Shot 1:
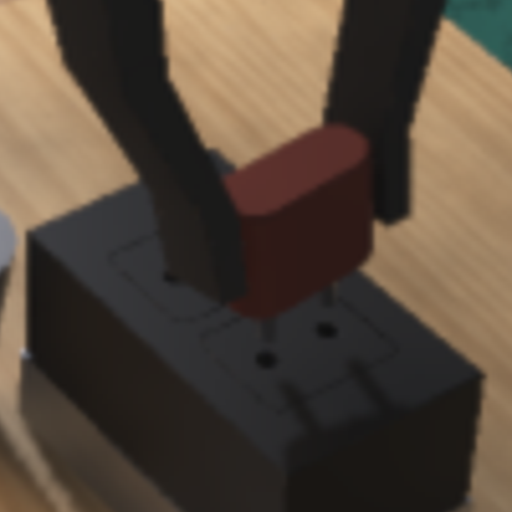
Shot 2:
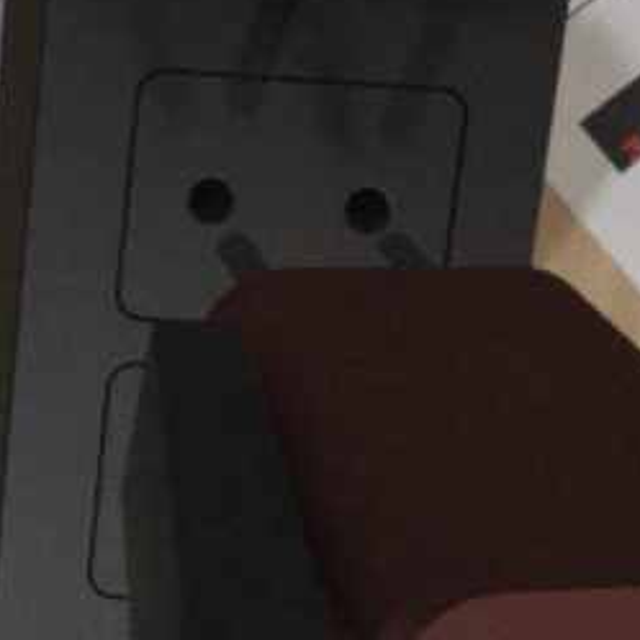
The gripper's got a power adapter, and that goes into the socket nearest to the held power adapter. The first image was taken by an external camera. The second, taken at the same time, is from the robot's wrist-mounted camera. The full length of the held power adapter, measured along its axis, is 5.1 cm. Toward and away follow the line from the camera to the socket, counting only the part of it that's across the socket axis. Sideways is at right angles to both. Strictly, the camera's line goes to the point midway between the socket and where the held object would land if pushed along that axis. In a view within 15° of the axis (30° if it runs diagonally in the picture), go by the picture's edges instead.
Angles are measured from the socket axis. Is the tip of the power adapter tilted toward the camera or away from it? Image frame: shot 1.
away

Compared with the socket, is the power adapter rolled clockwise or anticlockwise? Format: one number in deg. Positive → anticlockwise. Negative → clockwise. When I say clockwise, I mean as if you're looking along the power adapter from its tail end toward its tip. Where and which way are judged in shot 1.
0

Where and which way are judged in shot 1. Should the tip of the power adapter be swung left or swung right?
It should be swung left.
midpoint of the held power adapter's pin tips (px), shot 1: (298, 320)
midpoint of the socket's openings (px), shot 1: (297, 345)
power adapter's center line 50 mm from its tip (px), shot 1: (293, 171)
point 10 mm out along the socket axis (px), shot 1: (299, 314)
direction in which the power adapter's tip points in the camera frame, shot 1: [0.13, 0.78, 0.61]
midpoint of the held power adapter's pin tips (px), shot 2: (313, 247)
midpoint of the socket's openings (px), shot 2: (290, 205)
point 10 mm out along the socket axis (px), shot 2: (320, 255)
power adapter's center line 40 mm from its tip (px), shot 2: (548, 555)
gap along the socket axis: 8 mm
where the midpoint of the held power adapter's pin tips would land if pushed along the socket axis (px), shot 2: (289, 208)
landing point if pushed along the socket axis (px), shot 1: (296, 344)

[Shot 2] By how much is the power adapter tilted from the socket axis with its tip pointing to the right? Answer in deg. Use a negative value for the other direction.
-5

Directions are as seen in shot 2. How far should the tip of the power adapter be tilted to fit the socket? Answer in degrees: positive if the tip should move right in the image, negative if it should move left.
+5°
